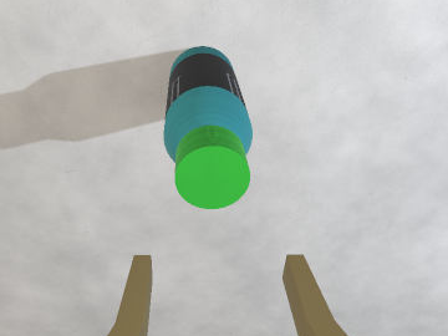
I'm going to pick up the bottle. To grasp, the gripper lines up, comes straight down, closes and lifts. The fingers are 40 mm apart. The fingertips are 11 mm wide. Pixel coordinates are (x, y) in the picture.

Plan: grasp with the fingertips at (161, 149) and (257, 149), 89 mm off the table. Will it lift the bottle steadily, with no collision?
Yes.
